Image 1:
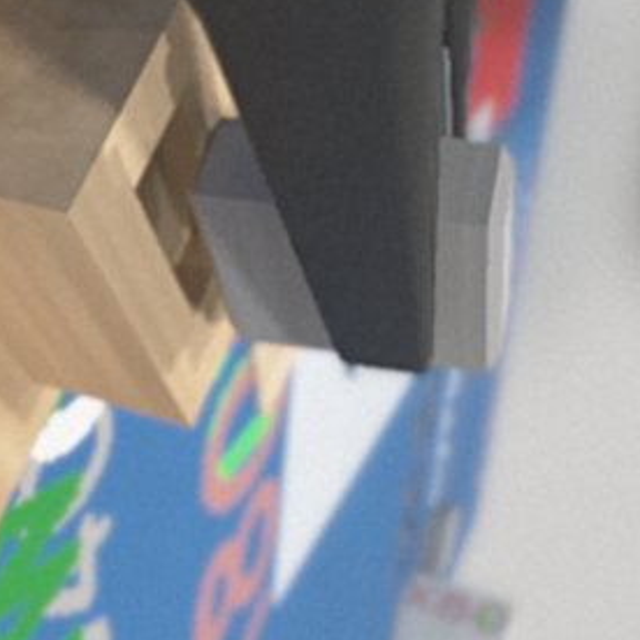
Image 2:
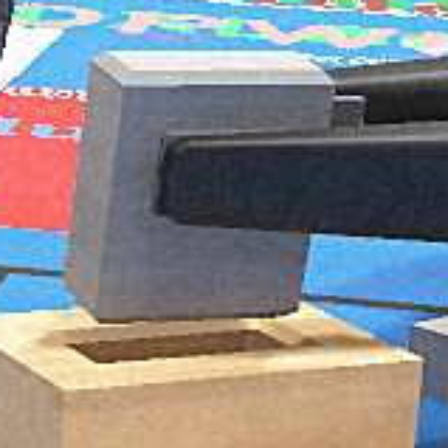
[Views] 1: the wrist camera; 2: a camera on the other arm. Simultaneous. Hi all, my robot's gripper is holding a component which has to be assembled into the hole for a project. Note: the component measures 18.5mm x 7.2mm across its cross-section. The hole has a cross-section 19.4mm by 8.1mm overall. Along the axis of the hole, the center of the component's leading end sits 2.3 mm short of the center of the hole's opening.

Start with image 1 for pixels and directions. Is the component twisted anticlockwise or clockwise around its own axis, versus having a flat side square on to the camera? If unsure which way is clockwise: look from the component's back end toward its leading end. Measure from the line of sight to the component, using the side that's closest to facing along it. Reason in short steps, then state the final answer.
Across its leading end, its midline runs from (209, 262) to (228, 206)
Square to the camera, that would run from (215, 268) to (223, 199)
So it's rolled about 35° clockwise
So: Clockwise

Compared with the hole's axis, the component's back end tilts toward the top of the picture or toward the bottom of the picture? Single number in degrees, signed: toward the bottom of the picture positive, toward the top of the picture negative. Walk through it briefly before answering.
Leading end at (219, 234)
20 mm back along its center line: (484, 264)
If it were straight, that would be at (476, 295)
The difference has a component of 31.3 px toward the top of the picture
At about 14.01 px/mm, that's 31.3 / 14.01 = 2.2 mm
Its back end leans asin(2.2 / 20) = 6° that way, so its leading end points toward the bottom of the picture
So: -6

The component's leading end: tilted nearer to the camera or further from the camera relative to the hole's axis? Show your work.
If it were straight, the component would be seen about 69° from end-on
It's seen about 72° from end-on
Its back end leans 72 - 69 = 3° further from the camera, so its leading end points nearer to the camera
So: Nearer

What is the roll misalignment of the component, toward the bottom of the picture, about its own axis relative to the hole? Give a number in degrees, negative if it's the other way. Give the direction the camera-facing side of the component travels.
-5
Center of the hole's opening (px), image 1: (197, 216)
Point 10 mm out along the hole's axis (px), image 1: (319, 244)
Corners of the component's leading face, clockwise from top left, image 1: (208, 134), (245, 269), (229, 322), (187, 191)
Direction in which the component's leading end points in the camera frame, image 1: [-0.97, -0.12, 0.20]
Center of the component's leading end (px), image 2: (178, 308)
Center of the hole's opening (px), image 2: (183, 338)
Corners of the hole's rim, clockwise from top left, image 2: (57, 333), (257, 318), (308, 342), (102, 360)
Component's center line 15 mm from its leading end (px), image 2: (203, 138)
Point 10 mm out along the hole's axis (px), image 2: (191, 221)
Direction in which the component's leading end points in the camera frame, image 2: [-0.08, 0.92, 0.39]
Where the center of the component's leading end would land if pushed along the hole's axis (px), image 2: (176, 334)
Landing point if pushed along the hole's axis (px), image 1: (191, 227)

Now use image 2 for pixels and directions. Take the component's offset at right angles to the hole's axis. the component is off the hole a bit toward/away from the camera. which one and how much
away, 0.9 mm
